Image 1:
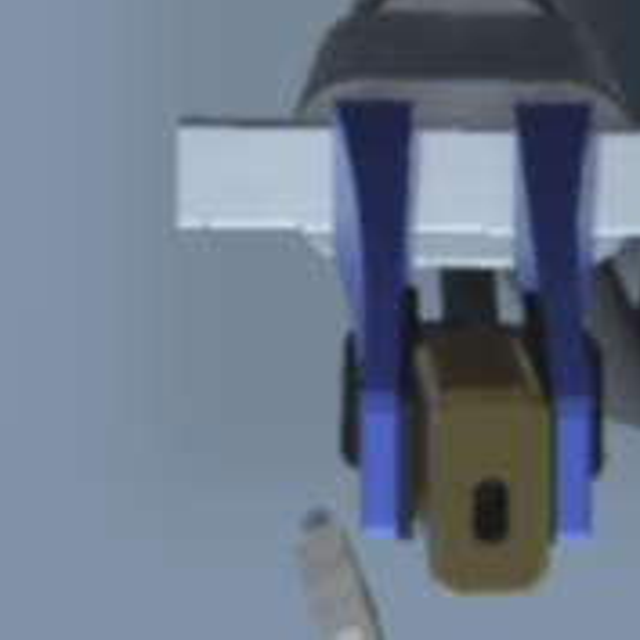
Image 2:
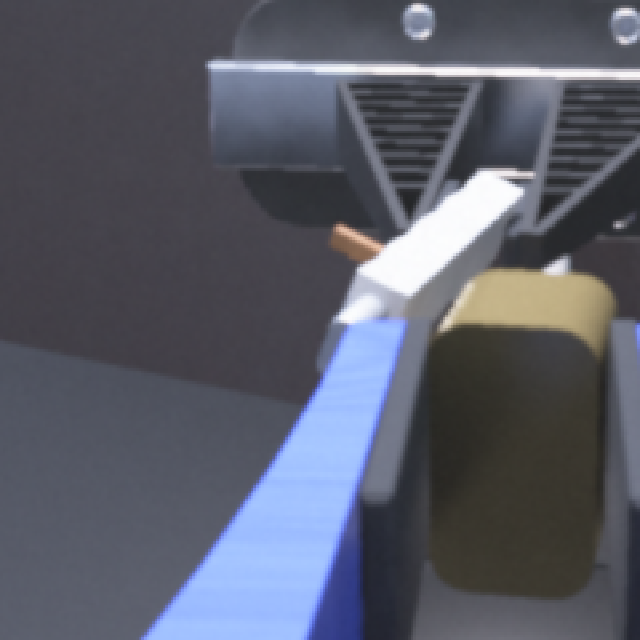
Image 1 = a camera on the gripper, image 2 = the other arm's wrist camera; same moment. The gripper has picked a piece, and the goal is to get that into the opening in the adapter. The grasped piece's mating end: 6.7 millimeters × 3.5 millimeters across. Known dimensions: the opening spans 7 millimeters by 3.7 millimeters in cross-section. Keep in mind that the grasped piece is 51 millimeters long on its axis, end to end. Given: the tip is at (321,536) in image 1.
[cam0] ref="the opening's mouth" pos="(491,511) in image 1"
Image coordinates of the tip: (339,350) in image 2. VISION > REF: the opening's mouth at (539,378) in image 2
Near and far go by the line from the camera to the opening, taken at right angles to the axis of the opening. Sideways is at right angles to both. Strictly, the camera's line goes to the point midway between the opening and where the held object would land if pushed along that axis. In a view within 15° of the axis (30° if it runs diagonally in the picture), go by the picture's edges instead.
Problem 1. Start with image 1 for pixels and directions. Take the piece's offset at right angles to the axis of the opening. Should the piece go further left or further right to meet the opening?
right
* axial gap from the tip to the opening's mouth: 2.9 mm
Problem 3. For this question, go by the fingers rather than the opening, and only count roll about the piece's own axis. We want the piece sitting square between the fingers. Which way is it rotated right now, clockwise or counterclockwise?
Right now it's rotated counterclockwise, by 22°.
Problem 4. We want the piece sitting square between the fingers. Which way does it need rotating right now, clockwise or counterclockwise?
It needs rotating clockwise, by 22°.
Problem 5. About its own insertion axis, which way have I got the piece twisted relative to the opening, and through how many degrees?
Counterclockwise, through 22 degrees.
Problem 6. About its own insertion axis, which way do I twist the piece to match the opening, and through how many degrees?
Clockwise, through 22 degrees.
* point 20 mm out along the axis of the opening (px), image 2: (567,310)
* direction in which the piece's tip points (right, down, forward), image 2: [-0.27, 0.29, -0.92]
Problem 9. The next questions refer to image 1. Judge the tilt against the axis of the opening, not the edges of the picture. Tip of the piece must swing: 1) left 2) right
2
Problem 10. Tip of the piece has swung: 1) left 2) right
1
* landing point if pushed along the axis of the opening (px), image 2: (331,360)
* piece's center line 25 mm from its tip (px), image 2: (423,275)
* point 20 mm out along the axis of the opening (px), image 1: (524,617)
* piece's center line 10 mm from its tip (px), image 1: (337,588)
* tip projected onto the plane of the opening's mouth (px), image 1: (320,522)
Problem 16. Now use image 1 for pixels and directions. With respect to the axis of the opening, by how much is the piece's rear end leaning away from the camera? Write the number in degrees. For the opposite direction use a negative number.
+1
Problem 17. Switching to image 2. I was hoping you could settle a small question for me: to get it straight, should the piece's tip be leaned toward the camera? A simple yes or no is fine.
Yes
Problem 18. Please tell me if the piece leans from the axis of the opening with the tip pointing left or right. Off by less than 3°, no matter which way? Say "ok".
left
